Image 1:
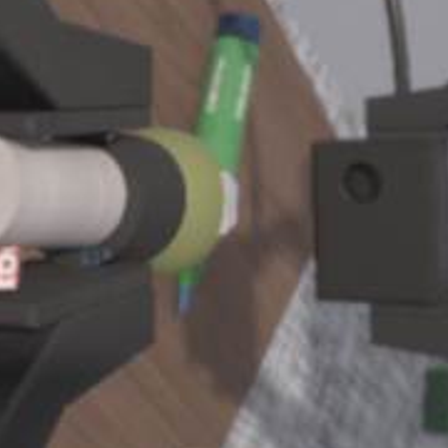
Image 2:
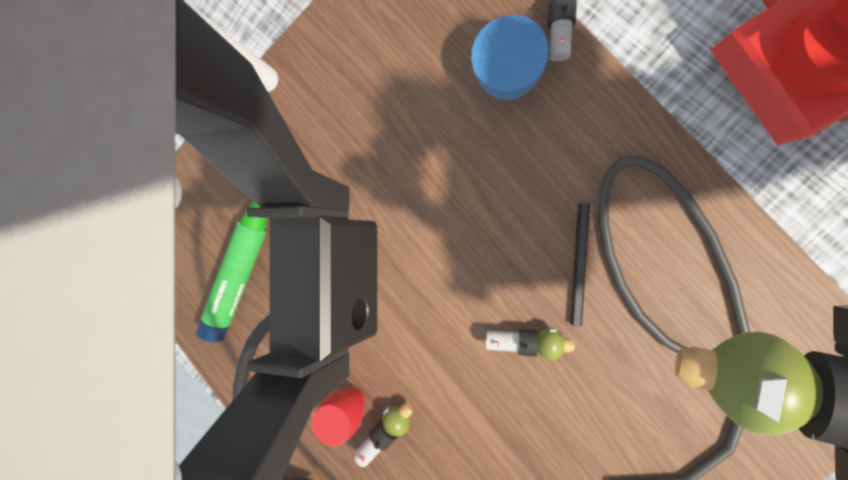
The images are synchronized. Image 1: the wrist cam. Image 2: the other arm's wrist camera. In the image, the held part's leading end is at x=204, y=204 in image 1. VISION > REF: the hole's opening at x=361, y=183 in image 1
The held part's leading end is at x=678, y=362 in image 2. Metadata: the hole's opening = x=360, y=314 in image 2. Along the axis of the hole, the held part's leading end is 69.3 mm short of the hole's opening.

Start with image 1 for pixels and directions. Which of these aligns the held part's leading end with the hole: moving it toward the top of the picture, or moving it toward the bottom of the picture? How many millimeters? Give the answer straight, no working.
3 mm down

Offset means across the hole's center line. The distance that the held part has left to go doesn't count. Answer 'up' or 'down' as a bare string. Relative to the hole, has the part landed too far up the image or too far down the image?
up
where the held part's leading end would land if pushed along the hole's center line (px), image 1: x=365, y=163
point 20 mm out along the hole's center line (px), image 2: x=434, y=320

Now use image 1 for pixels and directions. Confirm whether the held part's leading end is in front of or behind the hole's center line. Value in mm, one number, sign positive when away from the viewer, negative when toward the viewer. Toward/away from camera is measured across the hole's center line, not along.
-2

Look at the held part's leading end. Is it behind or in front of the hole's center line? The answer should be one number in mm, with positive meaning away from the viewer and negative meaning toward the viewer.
-2

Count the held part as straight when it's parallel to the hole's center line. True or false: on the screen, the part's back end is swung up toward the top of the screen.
True

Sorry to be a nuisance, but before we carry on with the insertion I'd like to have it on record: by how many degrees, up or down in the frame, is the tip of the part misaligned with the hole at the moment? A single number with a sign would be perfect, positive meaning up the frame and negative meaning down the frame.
-8°
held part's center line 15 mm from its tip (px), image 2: x=778, y=386
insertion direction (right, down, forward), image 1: [0.31, -0.03, 0.95]
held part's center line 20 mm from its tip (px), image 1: x=125, y=199

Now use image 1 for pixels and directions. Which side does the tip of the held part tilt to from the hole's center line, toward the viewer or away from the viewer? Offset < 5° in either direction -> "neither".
neither

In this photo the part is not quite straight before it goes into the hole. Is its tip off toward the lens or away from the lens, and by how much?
Away from the lens, 3°
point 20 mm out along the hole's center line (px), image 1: x=326, y=194
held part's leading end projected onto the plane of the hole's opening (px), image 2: x=358, y=330
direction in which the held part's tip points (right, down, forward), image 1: [0.29, 0.11, 0.95]

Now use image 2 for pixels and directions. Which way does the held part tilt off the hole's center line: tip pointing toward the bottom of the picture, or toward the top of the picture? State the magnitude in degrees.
8° up
